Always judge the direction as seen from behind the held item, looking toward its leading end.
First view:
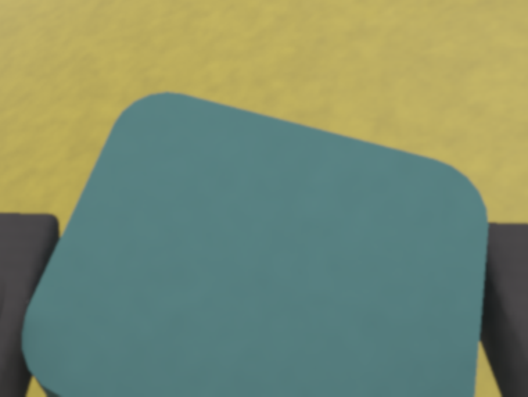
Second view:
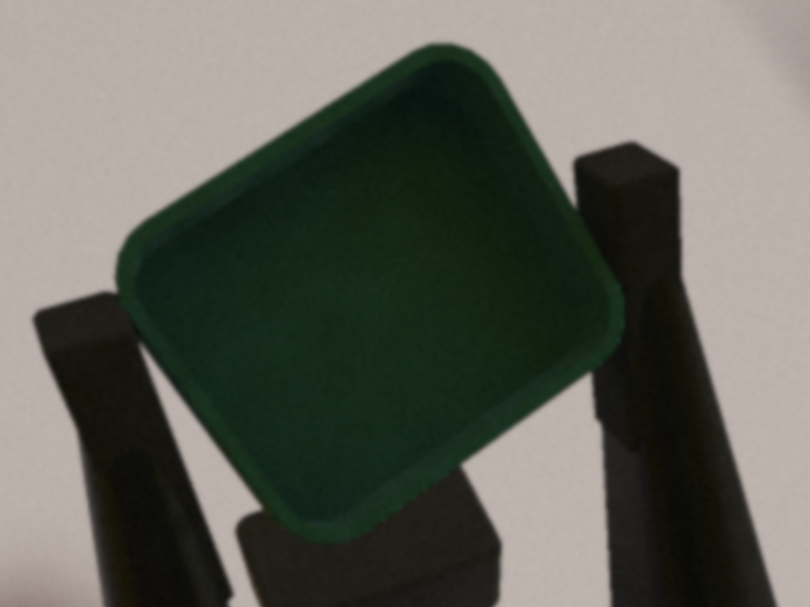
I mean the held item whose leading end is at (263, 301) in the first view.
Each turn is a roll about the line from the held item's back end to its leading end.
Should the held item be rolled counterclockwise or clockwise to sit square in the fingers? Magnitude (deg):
Counterclockwise, 16 deg

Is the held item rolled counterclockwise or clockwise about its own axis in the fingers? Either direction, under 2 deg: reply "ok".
Clockwise
